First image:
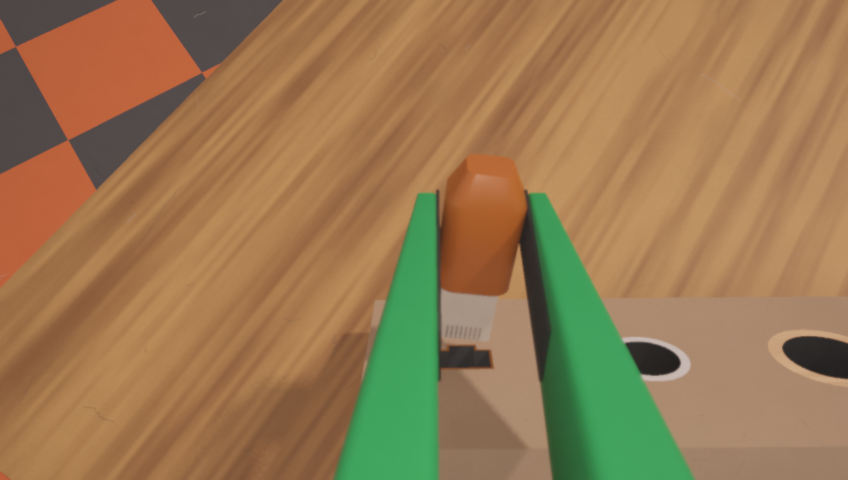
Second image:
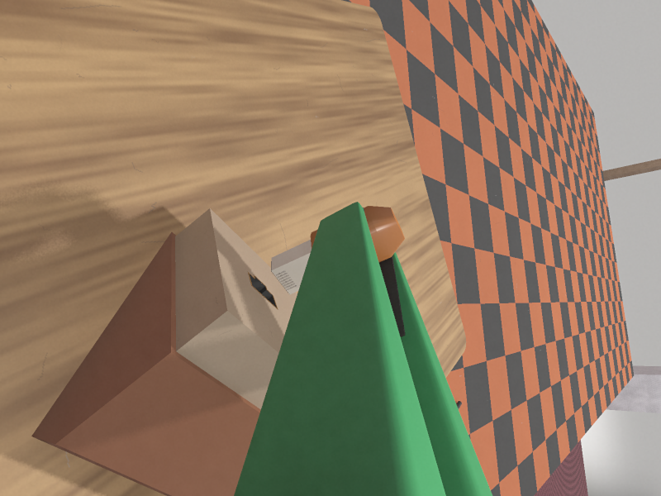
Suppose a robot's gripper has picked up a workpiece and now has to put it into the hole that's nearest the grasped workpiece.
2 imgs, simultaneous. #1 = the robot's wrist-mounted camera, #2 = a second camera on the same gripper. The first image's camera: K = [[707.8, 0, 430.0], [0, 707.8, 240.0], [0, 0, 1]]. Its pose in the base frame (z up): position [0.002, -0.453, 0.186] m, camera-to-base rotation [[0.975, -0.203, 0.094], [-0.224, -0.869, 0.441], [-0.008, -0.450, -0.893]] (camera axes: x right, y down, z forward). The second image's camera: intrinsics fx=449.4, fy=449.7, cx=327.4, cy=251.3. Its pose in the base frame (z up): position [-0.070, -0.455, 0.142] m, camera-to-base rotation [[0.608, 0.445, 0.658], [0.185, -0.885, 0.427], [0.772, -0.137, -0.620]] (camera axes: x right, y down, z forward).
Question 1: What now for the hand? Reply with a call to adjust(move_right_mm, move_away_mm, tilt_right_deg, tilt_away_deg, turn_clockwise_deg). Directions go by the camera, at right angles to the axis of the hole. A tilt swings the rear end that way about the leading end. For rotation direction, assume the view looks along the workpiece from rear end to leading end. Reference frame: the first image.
adjust(0.2, 0.0, -8, 14, 0)
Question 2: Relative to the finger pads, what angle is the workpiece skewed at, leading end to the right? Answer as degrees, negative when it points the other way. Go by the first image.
-6.4
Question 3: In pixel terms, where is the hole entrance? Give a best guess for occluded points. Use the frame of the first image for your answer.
(462,359)
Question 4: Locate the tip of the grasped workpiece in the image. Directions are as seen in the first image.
(461,329)
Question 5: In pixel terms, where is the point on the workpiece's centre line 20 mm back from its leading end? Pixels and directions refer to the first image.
(474,256)
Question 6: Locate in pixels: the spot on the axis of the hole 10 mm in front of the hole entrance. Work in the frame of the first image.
(462,319)
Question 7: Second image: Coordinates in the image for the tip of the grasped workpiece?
(280,276)
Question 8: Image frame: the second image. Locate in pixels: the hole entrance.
(262,290)
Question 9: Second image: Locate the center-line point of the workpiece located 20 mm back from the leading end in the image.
(335,251)
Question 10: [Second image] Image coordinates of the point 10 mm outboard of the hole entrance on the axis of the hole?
(286,271)
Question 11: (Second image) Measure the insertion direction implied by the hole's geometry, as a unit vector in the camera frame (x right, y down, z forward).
[-0.78, 0.62, 0.08]
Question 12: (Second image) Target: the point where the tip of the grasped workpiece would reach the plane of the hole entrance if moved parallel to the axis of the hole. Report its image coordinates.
(262,290)
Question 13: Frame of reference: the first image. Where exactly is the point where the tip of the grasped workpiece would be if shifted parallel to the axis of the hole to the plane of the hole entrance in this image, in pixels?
(461,359)
